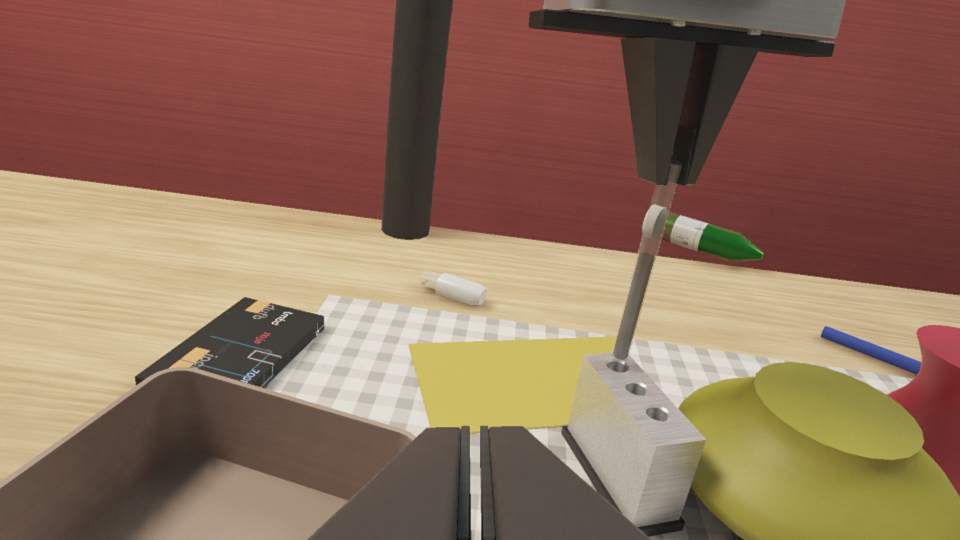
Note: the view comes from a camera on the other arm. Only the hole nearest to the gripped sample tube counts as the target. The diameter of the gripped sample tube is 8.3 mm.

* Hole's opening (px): (617, 365)
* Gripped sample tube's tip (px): (619, 357)
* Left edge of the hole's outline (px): (607, 363)
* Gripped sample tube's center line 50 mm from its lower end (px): (644, 266)
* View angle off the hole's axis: 59 degrees
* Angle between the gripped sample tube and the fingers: 9 degrees
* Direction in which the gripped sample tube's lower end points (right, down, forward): [-0.12, 0.89, 0.45]
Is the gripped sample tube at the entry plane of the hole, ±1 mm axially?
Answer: No
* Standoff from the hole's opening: 4 mm
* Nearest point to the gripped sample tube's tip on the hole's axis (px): (619, 358)
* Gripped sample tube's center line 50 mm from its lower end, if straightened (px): (642, 265)
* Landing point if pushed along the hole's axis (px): (617, 364)
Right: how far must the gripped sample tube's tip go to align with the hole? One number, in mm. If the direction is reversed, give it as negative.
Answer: 0
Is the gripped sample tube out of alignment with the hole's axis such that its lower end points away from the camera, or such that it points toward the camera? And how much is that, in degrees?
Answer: Away, 1 degree
